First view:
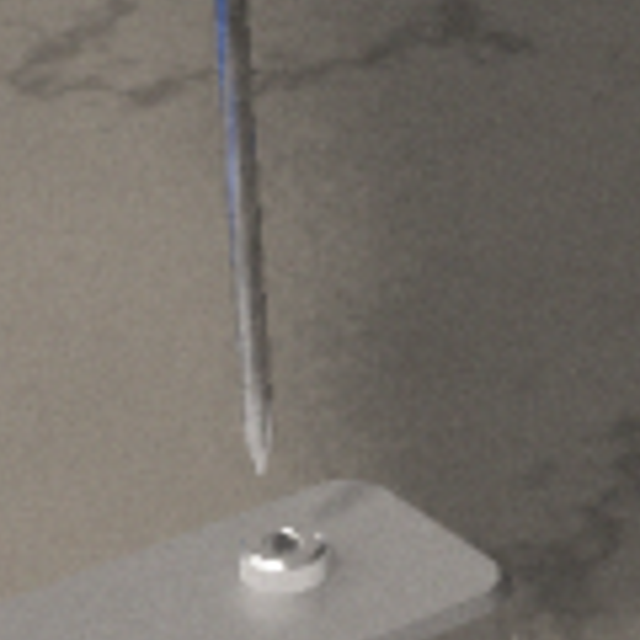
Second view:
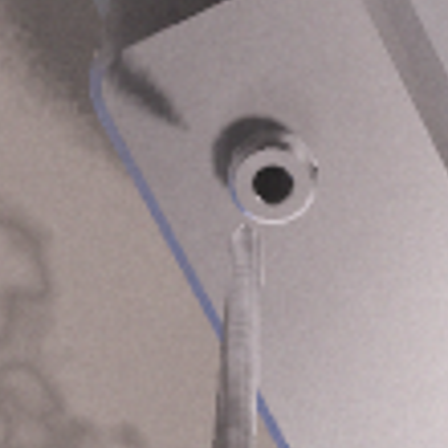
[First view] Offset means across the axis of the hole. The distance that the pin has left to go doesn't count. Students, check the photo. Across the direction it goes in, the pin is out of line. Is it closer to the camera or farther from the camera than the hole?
Farther

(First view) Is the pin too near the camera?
No

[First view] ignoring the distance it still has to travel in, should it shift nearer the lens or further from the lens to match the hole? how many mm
nearer the lens, 1 mm

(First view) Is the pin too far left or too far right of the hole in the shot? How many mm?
Left, 1 mm
